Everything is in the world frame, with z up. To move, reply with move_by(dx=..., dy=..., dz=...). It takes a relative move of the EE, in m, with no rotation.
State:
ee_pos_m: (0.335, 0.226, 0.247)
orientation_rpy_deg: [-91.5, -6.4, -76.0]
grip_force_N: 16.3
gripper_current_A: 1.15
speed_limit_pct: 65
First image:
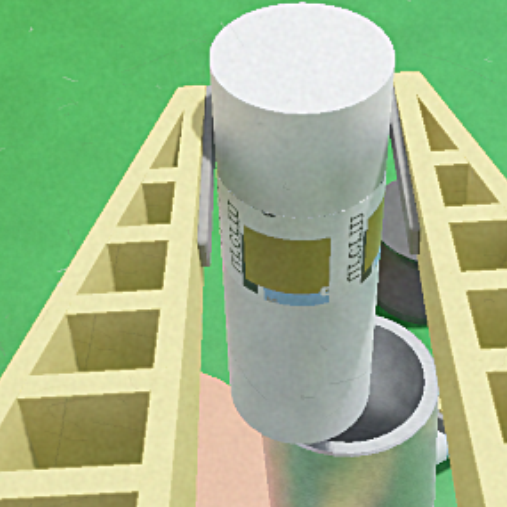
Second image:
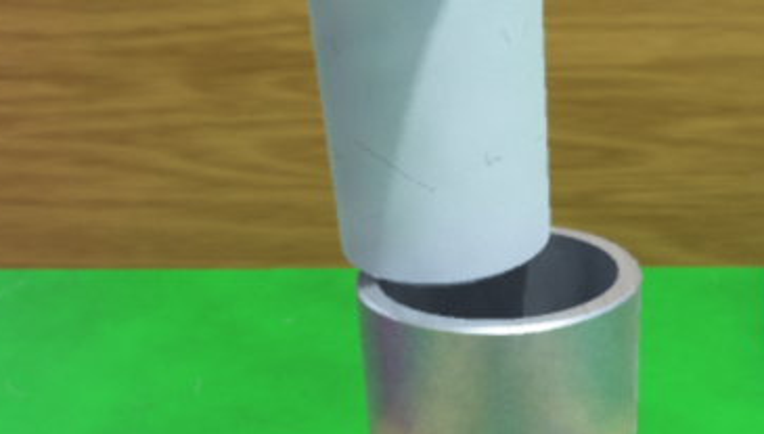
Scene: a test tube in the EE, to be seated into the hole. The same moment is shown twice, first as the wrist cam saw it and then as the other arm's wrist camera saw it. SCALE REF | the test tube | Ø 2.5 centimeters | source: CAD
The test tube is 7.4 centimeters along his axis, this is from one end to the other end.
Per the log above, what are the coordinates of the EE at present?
(0.335, 0.226, 0.247)
